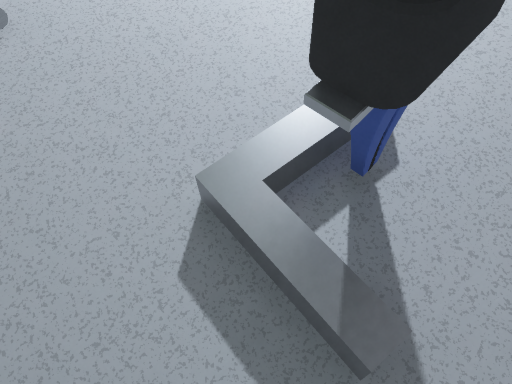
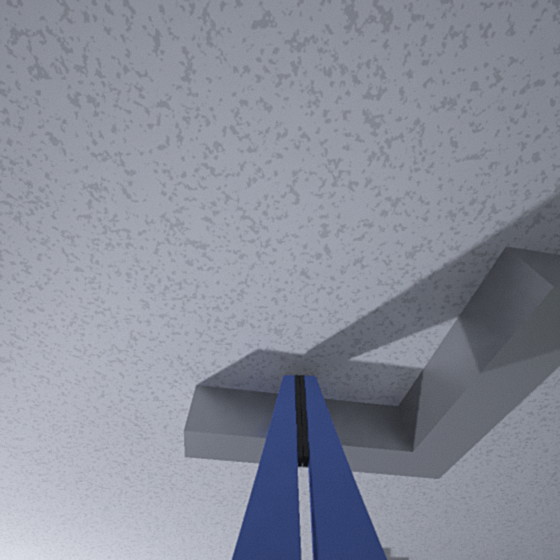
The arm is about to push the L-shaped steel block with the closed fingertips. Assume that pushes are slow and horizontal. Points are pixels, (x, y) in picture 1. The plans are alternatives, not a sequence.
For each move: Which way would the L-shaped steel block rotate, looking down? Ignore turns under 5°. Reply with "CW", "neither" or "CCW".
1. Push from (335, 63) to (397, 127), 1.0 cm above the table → CW
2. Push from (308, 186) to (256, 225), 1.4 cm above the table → neither
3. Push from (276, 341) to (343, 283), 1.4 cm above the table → CCW
